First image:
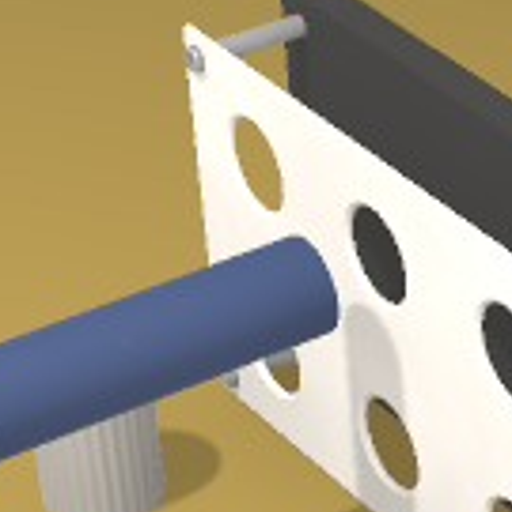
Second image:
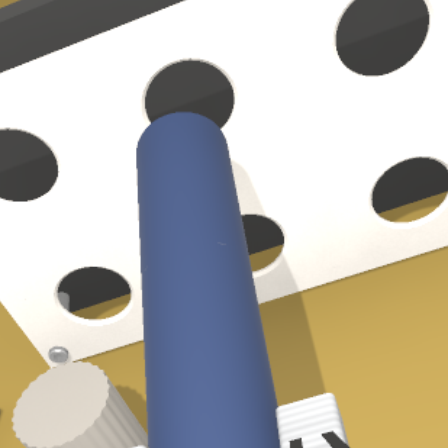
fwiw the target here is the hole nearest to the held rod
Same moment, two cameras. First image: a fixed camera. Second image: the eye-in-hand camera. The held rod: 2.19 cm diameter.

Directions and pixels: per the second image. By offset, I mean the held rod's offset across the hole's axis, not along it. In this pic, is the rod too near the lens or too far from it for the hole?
Too far
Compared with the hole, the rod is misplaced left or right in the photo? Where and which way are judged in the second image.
Left
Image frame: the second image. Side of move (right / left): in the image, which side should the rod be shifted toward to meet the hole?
Right
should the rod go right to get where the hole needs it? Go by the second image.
yes
